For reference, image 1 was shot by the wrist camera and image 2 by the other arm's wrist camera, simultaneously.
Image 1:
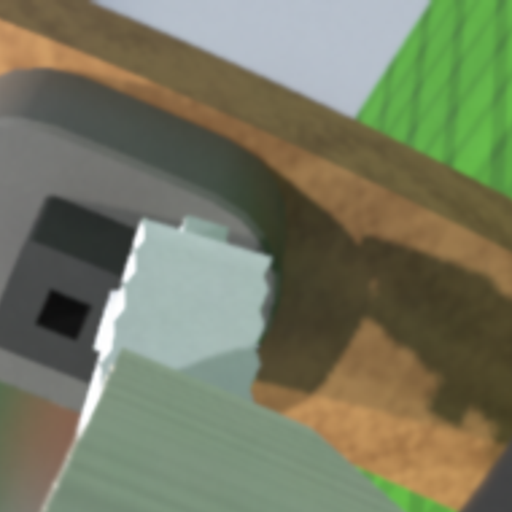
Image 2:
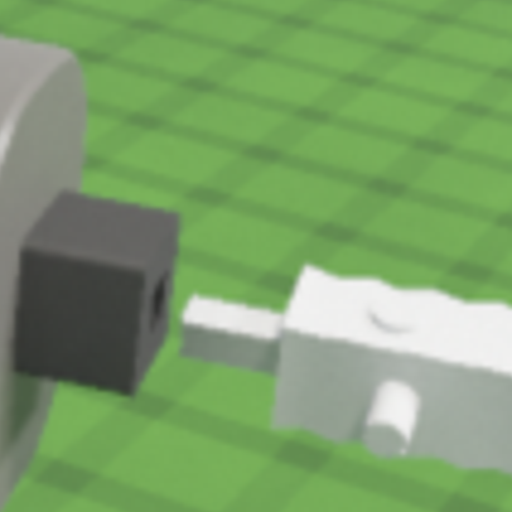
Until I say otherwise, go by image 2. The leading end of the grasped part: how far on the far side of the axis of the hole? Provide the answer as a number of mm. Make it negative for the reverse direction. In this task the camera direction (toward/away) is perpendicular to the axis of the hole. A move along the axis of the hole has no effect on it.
16.0

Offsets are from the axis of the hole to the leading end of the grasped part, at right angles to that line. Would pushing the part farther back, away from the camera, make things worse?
Yes

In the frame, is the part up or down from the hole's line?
It's down from the line in the frame.

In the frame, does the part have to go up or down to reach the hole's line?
It has to go up in the frame.

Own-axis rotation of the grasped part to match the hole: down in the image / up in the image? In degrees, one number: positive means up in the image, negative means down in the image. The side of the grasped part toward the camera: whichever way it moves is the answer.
8
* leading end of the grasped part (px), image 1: (201, 238)
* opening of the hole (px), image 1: (63, 315)
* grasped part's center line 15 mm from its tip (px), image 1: (184, 315)
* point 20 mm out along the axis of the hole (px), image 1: (23, 428)
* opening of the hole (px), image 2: (157, 303)
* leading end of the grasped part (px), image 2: (185, 326)
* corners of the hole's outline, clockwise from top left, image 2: (166, 269), (161, 316), (148, 338), (153, 290)
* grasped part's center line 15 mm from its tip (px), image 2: (344, 358)
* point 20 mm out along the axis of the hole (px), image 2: (387, 350)
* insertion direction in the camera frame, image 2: [-0.96, -0.19, 0.21]
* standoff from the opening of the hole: 0.2 mm
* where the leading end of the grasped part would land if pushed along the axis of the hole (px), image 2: (184, 326)
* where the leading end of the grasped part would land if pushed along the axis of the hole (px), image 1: (201, 238)

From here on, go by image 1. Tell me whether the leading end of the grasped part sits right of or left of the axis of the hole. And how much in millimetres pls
10.5 mm right
